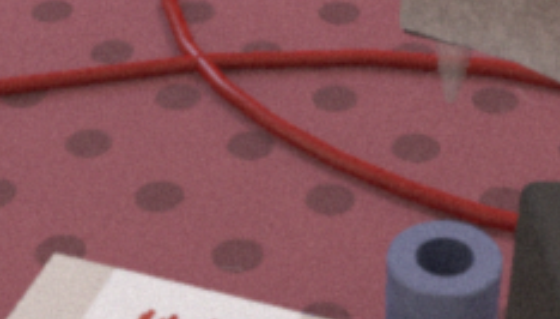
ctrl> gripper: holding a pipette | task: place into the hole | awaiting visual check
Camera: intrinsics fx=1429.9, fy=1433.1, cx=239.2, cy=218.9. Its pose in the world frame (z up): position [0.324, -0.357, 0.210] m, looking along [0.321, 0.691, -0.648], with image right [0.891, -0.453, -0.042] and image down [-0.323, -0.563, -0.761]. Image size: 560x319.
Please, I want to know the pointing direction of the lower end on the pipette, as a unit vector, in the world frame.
[0.00, 0.00, -1.00]
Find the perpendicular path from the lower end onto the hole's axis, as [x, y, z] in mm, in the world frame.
[0.5, -0.7, 0.0]
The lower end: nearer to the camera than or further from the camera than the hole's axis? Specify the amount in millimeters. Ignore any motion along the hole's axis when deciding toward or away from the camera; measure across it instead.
0 mm
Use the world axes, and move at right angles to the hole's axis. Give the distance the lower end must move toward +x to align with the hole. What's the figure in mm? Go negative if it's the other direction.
+1
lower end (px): (450, 99)
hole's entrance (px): (444, 256)
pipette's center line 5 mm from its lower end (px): (452, 75)
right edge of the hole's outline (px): (474, 258)
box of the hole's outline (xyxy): [415, 237, 474, 276]
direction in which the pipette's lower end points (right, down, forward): [0.04, 0.76, 0.65]
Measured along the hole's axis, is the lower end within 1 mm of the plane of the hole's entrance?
no
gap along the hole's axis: 36 mm
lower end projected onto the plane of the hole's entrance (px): (440, 255)
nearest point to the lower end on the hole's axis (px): (455, 100)
